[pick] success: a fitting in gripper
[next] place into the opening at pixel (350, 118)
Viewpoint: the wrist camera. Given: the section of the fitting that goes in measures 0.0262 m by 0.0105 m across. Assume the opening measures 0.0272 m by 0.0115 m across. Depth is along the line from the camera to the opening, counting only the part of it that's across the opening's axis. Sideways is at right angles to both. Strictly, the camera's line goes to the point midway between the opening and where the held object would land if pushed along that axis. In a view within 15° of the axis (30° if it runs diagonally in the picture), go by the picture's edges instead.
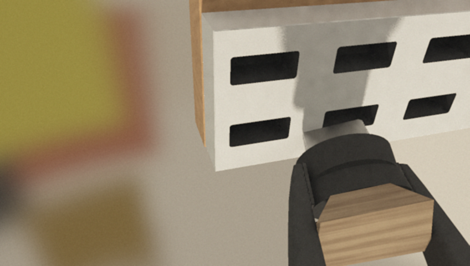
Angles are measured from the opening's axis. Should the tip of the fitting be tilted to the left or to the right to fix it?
The tip should be tilted to the left.
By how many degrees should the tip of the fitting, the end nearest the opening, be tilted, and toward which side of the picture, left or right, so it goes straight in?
11° to the left
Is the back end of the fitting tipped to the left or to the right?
left
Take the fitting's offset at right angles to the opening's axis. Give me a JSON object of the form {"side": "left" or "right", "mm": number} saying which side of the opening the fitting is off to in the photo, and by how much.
{"side": "left", "mm": 10}
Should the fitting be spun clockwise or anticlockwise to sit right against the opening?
clockwise
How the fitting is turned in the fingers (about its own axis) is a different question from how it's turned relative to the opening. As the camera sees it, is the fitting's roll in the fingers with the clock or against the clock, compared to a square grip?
against the clock
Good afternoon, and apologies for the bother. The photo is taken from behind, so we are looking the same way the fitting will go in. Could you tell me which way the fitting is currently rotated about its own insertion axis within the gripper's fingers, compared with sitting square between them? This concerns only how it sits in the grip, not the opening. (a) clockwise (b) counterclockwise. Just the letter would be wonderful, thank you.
b
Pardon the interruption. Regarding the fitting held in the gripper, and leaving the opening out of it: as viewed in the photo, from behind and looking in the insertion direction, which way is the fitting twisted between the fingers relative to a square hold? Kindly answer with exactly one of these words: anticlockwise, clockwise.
anticlockwise
